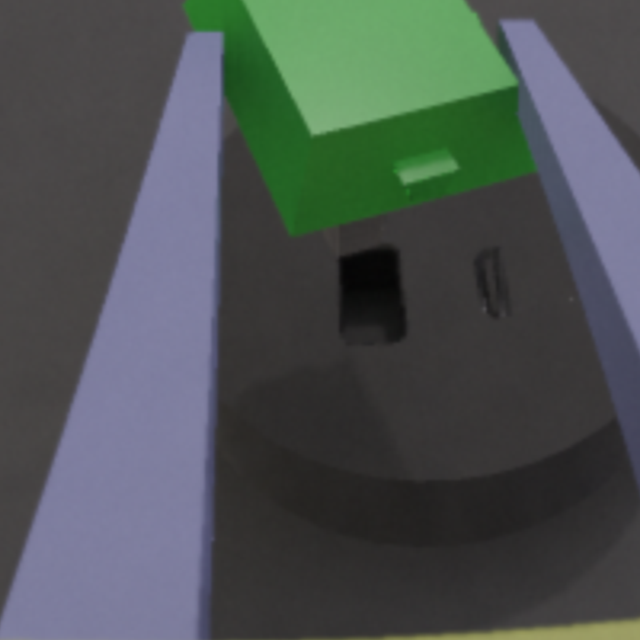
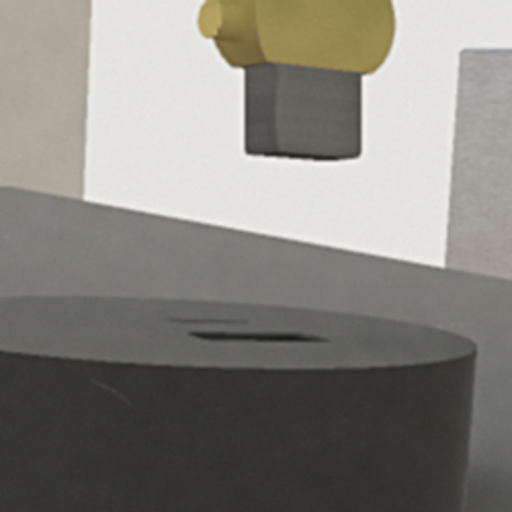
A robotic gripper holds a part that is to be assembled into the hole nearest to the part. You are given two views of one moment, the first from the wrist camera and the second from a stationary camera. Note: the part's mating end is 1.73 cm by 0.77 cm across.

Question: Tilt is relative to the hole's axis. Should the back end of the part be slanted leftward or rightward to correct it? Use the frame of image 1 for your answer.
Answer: It should be slanted leftward.
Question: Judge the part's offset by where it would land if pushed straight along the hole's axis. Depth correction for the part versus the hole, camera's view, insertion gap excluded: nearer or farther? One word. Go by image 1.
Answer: farther
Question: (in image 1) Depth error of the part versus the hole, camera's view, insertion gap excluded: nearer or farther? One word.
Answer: nearer
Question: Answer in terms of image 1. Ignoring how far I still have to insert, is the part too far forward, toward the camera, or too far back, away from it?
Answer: It's too far forward.
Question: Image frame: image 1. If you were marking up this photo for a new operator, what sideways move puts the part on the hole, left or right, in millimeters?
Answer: Right, 4 mm
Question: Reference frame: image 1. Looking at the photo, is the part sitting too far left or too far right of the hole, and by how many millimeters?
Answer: Too far left, 4 mm
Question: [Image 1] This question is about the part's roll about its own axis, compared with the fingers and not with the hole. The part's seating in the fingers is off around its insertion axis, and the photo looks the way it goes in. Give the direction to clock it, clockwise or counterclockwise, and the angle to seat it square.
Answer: clockwise, 19°
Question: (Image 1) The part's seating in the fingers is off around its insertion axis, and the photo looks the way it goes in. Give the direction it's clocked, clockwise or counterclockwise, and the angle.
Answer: counterclockwise, 19°
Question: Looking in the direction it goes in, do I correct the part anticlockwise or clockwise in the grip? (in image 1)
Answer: clockwise
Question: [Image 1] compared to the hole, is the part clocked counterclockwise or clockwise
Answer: counterclockwise
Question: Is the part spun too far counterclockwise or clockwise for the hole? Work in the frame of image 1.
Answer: Counterclockwise
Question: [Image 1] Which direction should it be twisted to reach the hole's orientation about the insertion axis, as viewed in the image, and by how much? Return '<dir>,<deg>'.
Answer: clockwise,18
